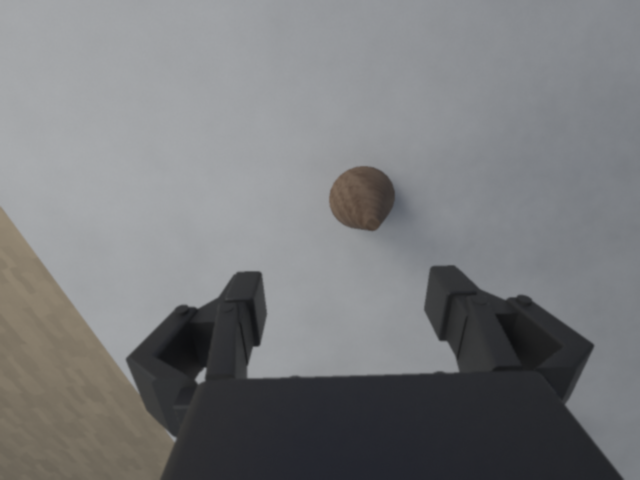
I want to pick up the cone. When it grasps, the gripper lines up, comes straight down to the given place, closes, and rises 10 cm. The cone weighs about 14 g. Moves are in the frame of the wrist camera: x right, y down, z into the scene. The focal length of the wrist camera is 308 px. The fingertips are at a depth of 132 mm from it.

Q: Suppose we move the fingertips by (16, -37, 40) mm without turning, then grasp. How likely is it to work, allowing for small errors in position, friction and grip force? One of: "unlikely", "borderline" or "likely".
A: likely

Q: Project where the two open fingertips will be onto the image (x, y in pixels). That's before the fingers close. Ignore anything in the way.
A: (305, 215) and (429, 212)

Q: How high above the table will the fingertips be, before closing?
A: 26 mm
